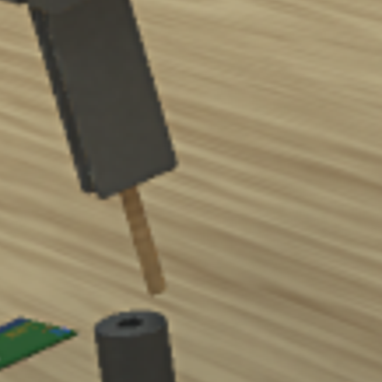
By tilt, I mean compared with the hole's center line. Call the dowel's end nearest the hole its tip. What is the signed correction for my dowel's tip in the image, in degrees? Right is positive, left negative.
-8°

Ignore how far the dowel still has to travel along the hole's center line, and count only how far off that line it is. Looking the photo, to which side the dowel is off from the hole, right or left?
Right
